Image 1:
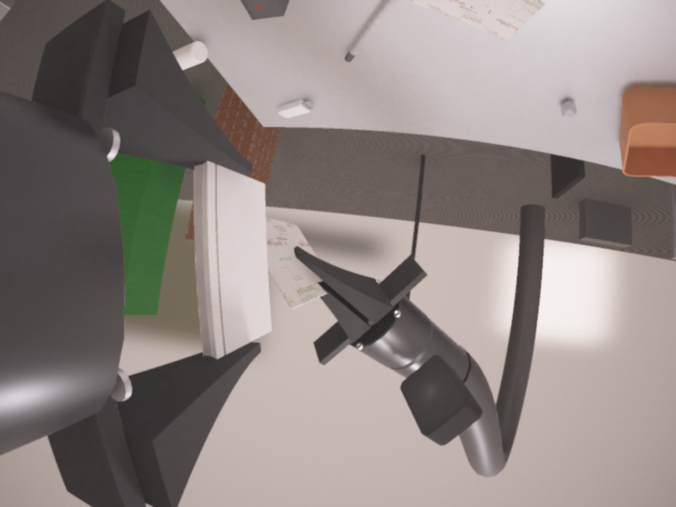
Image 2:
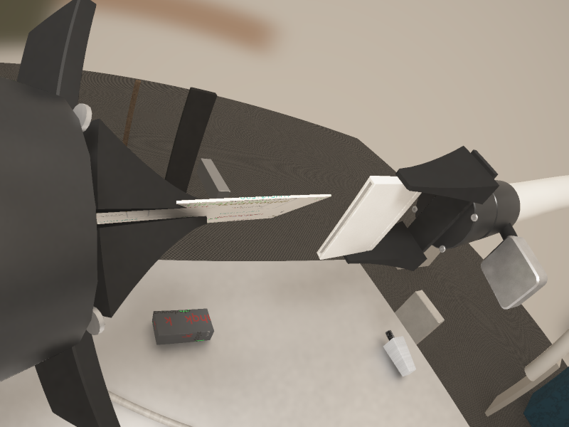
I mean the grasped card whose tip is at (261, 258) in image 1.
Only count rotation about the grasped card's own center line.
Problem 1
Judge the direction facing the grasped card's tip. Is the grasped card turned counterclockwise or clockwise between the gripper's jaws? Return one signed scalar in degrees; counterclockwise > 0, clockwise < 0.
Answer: -9
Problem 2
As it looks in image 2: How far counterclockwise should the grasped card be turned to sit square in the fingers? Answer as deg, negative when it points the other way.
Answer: -9
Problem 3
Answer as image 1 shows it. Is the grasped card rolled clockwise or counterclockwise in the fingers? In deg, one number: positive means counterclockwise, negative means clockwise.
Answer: -9
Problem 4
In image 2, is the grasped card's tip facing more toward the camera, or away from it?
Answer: Away
